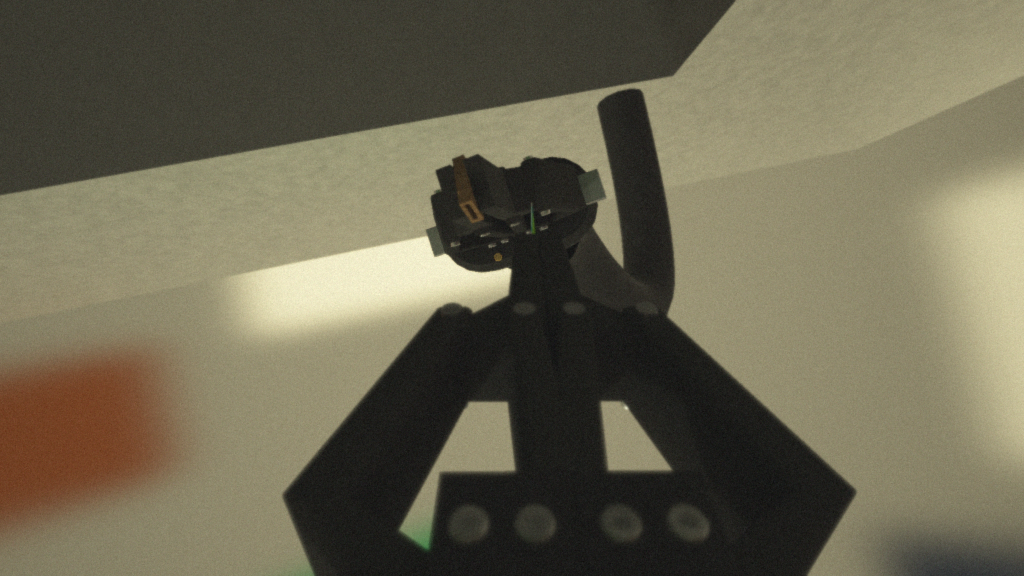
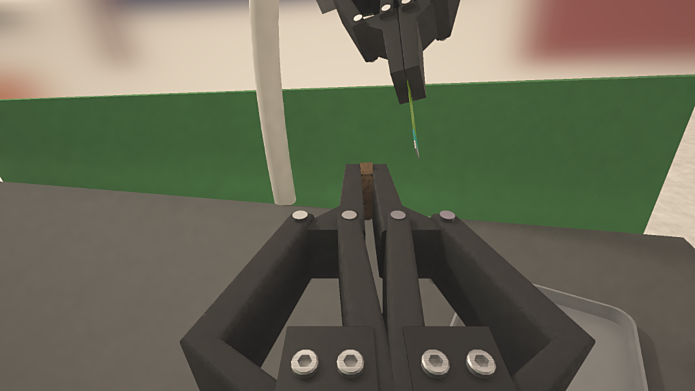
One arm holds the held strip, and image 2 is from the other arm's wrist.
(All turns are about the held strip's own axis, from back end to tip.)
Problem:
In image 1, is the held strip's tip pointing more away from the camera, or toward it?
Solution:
Away
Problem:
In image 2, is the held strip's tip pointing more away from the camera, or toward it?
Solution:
Toward
